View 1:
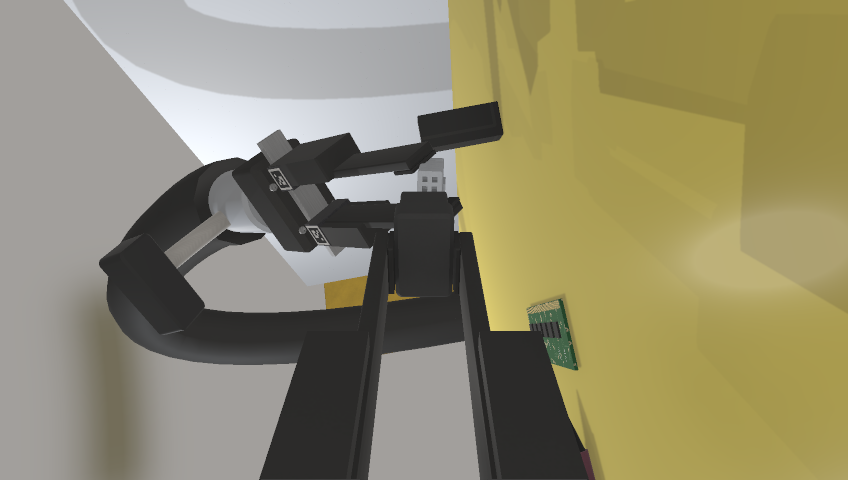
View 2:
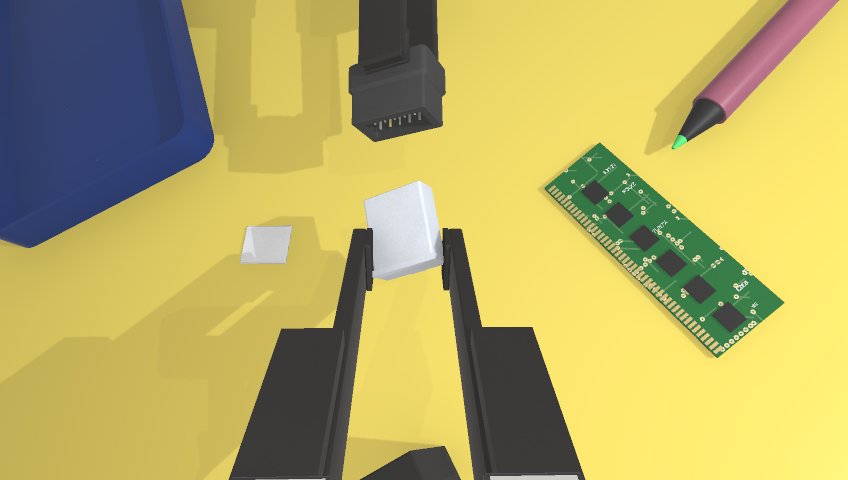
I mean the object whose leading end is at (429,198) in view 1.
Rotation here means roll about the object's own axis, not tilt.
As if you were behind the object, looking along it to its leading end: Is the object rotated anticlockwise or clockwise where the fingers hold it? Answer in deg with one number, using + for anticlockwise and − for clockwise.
28
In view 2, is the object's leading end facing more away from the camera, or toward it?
away
